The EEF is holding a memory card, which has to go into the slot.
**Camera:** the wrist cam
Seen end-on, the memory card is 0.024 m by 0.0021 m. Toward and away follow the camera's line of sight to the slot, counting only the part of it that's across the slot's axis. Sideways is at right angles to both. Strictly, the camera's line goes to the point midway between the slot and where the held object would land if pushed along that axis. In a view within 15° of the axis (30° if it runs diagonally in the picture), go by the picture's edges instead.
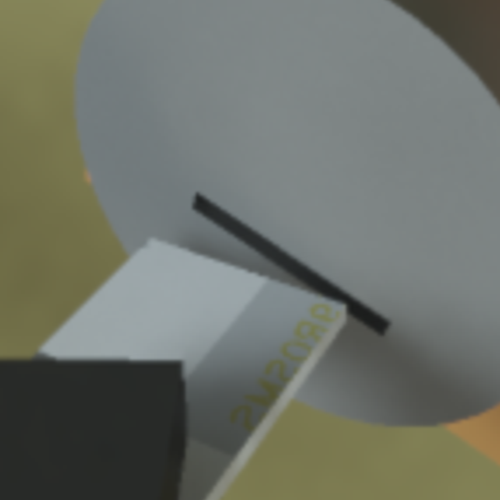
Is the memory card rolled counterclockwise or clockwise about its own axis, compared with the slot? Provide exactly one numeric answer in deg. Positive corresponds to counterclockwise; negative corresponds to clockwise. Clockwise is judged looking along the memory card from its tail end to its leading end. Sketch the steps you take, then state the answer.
Across its leading end, its midline runs from (153, 244) to (347, 311)
Matched to the slot, that would run from (153, 217) to (342, 337)
So it's rolled about 20° counterclockwise
So: 20
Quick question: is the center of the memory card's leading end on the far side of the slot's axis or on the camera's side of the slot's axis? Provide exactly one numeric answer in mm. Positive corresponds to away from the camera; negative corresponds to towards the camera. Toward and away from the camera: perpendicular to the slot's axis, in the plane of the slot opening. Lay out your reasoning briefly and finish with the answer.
Leading end at (245, 276), slot at (288, 263)
Gap along the axis ≈ 2.2 mm
Pushed straight in, it lands at (257, 264)
Its miss has a component of 22.0 px away from the camera
Scale that way ≈ 5.92 px/mm
Offset = 22.0 / 5.92 = 3.7 mm
So: 3.7
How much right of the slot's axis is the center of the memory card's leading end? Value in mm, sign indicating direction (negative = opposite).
-2.3
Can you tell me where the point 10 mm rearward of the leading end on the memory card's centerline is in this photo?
(192, 339)
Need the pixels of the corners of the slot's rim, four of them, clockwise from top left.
(196, 191), (391, 322), (383, 337), (191, 207)
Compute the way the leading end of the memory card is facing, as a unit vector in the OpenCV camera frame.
[0.47, -0.53, 0.70]
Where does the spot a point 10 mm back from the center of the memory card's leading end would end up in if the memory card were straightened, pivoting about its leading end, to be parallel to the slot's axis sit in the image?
(189, 335)
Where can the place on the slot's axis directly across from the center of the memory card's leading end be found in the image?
(277, 275)
